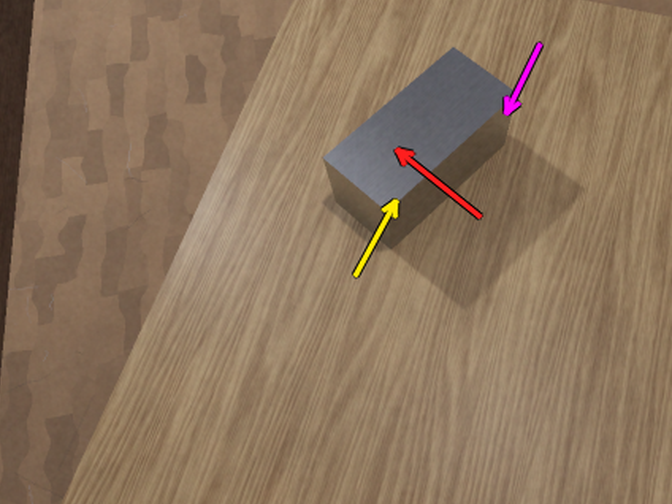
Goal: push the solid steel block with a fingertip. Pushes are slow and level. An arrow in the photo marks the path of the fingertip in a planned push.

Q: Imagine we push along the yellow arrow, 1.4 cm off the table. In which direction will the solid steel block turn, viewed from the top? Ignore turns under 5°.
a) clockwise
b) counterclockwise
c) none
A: c
